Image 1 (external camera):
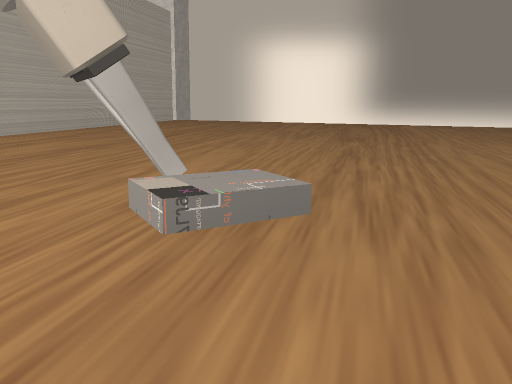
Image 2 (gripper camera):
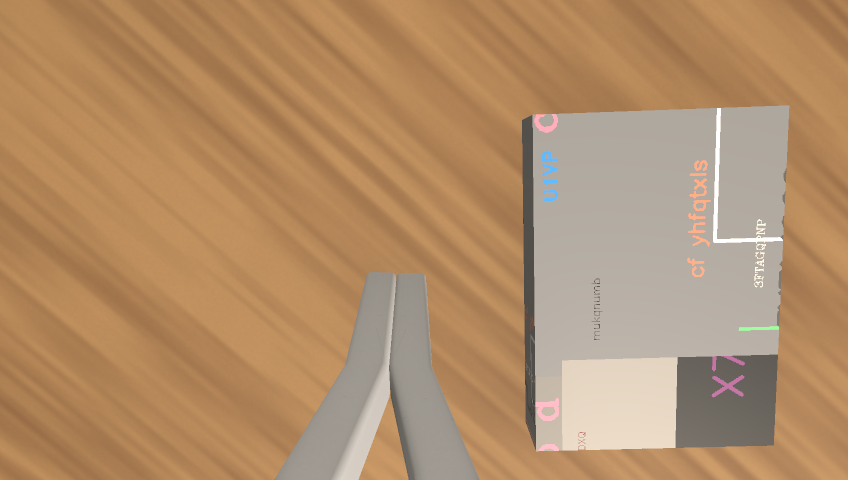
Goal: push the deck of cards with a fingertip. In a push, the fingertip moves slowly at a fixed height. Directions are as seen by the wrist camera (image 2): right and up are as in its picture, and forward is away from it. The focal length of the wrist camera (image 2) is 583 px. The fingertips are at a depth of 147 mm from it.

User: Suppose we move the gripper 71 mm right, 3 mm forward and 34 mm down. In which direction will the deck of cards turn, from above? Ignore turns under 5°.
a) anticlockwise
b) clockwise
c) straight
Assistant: a

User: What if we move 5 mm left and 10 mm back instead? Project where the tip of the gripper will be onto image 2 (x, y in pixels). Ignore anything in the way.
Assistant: [374, 296]
